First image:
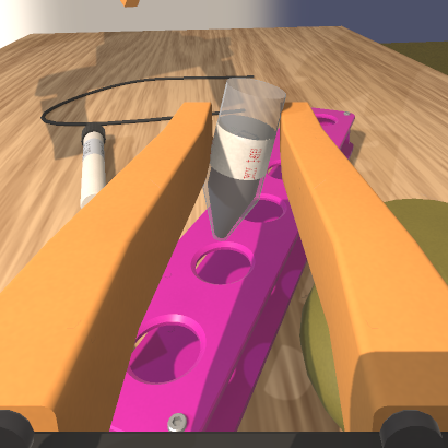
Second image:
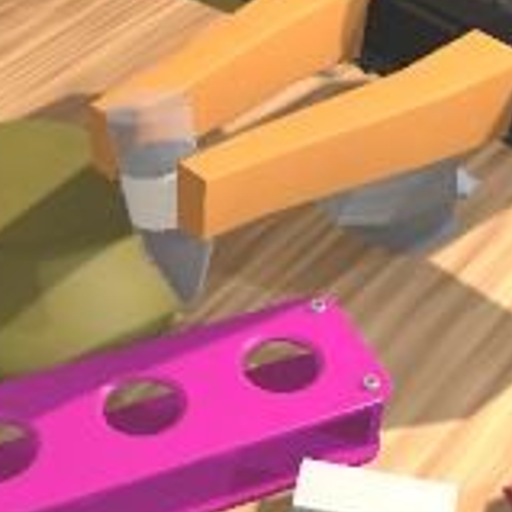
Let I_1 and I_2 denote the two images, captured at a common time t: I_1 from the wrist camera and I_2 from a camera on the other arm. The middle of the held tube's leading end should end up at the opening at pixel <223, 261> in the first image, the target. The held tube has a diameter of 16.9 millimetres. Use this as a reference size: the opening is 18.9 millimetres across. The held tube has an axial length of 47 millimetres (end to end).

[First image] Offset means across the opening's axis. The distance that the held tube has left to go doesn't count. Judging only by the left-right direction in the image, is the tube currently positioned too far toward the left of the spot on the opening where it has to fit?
Yes
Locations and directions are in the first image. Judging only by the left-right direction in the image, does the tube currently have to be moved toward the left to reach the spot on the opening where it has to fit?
No
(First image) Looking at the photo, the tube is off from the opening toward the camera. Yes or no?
Yes
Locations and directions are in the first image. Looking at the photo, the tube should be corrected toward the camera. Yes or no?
No
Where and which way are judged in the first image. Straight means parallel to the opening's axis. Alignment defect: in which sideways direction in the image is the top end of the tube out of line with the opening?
Right
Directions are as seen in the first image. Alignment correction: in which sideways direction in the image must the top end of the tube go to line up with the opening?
Left
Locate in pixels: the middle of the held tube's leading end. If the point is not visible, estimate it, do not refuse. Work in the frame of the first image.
[219, 236]
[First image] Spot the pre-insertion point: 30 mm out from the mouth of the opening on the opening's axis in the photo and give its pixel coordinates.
[221, 181]
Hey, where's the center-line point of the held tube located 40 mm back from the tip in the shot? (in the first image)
[251, 110]
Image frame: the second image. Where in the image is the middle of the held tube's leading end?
[189, 301]
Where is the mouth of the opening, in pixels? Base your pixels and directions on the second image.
[141, 403]
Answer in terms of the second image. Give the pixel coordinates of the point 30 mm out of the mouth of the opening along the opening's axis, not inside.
[134, 307]
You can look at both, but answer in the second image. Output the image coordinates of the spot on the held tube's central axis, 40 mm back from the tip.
[153, 136]
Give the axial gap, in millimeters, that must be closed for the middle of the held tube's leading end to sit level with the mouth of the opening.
21.1 mm
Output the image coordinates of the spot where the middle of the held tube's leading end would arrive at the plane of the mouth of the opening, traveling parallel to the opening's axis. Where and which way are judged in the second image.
[191, 367]
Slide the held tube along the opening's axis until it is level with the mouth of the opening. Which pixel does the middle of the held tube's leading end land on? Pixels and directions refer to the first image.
[221, 298]
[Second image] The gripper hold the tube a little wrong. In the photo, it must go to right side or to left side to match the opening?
Left side
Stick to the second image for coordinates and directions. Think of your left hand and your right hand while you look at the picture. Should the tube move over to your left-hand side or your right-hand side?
It should move over to the left-hand side.
